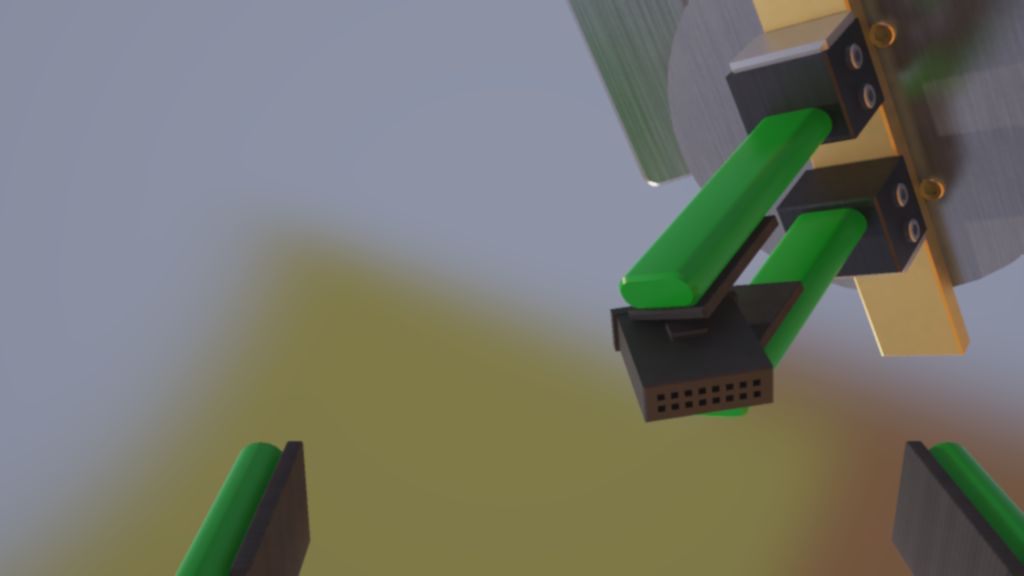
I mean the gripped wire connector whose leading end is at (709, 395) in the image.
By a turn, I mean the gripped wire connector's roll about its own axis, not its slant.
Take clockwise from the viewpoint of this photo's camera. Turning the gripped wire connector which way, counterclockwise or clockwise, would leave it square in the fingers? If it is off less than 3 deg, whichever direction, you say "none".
counterclockwise
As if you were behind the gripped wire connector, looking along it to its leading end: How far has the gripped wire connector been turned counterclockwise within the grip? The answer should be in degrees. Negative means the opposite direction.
17.7
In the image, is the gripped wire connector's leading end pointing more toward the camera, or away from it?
toward
